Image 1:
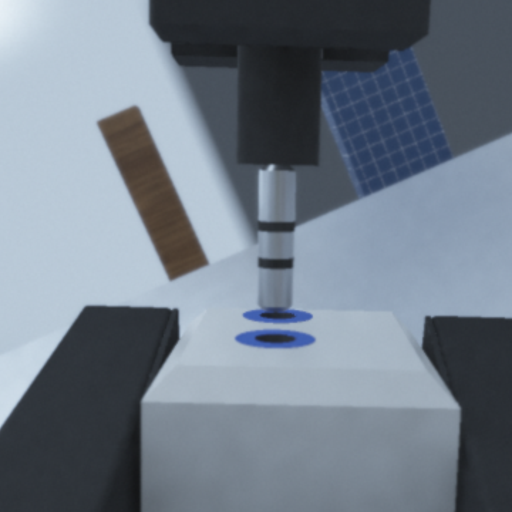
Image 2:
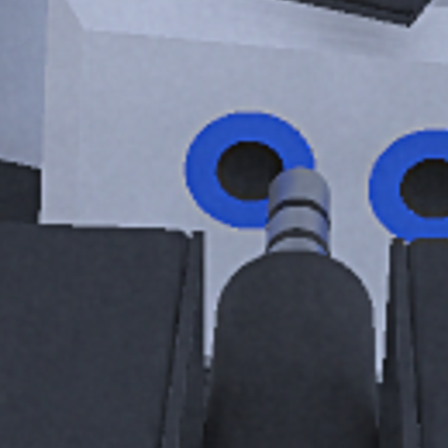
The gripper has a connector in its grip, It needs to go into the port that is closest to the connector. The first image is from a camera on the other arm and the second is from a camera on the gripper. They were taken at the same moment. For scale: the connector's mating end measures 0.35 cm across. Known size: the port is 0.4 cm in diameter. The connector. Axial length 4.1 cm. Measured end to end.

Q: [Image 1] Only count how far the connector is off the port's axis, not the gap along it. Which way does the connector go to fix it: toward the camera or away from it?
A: Toward the camera, 2.9 mm.
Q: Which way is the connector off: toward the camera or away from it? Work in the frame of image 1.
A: Away from the camera, 2.9 mm.
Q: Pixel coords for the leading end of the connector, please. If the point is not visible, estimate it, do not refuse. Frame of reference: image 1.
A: [274, 309]
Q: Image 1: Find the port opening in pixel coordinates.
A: [275, 338]
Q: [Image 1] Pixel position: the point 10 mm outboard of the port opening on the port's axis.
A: [277, 233]
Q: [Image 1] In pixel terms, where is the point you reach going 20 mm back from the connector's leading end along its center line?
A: [279, 100]
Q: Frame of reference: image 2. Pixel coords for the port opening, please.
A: [250, 171]
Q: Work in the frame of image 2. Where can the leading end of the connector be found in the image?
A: [299, 190]
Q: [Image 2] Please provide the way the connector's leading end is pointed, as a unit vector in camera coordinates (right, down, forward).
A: [0.04, -0.45, 0.89]
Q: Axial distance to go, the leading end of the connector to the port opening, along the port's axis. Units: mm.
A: 2.2 mm
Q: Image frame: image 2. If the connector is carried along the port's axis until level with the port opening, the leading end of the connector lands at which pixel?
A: [300, 173]
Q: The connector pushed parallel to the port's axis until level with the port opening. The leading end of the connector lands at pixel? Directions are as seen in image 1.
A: [274, 331]
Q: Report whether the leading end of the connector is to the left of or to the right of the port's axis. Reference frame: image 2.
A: Right
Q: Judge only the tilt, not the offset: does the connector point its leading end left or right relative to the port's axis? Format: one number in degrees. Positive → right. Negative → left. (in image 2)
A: -1
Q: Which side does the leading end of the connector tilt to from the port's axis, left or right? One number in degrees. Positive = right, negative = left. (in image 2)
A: -1
